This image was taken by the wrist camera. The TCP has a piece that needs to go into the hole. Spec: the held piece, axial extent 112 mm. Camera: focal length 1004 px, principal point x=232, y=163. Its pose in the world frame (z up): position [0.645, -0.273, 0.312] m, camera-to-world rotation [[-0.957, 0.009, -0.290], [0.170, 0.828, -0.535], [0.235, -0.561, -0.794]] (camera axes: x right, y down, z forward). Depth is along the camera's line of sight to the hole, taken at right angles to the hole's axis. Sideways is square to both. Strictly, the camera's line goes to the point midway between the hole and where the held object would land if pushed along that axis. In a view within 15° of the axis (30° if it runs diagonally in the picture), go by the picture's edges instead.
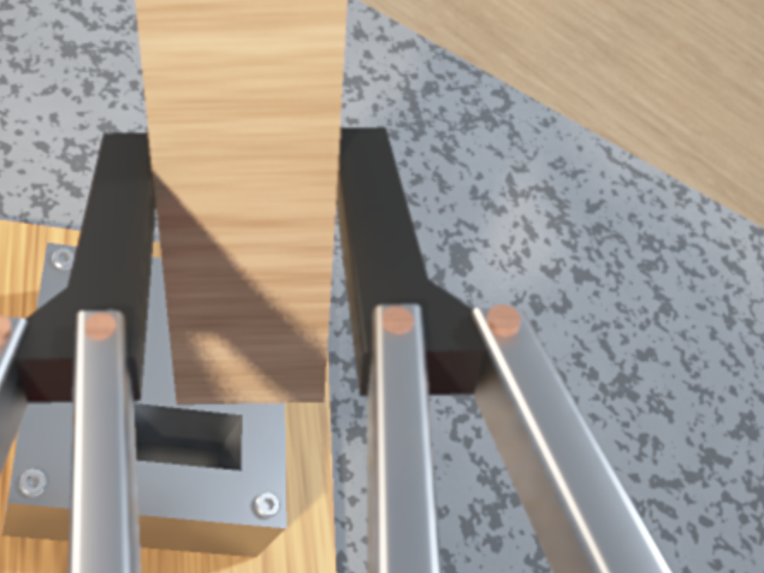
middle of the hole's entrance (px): x=184, y=436
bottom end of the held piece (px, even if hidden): x=249, y=378
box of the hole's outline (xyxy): [122, 402, 242, 471]
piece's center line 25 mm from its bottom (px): x=248, y=303
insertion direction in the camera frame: [-0.23, 0.56, 0.79]
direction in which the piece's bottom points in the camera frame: [0.03, 0.76, 0.65]
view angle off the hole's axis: 23°
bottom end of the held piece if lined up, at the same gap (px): x=240, y=337
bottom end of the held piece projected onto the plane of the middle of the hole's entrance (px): x=190, y=471

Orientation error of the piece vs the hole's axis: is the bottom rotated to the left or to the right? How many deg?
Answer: 20° right

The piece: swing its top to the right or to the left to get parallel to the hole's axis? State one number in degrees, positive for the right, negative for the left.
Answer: 20

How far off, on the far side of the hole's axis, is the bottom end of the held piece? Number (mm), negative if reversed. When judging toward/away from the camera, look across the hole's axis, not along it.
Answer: -7.6

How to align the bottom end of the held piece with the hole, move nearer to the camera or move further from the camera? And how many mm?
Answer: 7.6 mm further

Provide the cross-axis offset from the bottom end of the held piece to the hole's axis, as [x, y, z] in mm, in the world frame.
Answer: [0.3, -10.0, 0.0]

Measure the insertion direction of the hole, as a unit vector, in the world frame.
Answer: [0.00, 0.00, -1.00]

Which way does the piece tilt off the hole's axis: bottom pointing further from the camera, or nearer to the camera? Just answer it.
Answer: nearer

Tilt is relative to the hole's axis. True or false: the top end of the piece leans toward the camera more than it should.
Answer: False

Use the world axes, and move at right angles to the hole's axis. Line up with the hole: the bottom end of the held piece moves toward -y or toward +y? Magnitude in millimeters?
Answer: 10.0 mm -y
